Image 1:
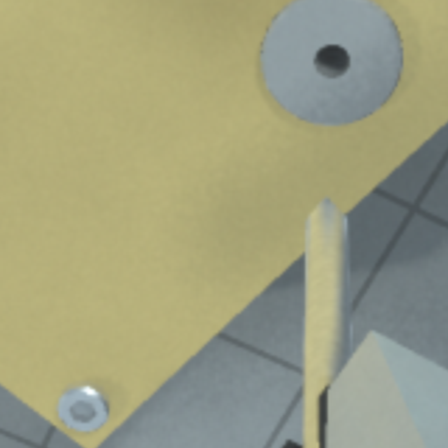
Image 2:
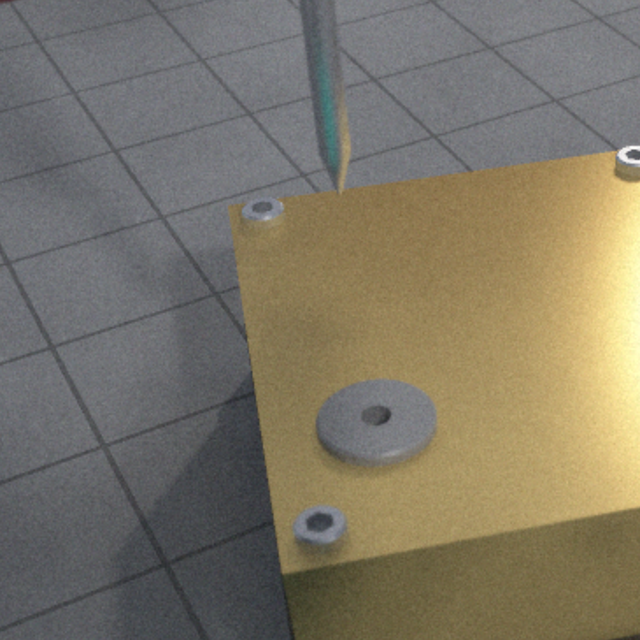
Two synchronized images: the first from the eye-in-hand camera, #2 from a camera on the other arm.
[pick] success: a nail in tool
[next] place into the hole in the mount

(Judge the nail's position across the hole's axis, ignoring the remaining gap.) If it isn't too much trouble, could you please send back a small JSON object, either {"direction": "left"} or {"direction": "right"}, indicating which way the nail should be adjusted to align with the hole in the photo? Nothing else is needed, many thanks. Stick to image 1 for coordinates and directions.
{"direction": "right"}
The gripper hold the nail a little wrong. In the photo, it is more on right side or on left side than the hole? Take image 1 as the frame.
Left side
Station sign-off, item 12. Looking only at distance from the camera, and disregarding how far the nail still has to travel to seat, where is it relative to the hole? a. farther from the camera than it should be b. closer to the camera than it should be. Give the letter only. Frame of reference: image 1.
a
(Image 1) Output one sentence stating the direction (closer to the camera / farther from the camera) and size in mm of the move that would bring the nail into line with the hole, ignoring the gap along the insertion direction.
Move it 2 mm closer to the camera.
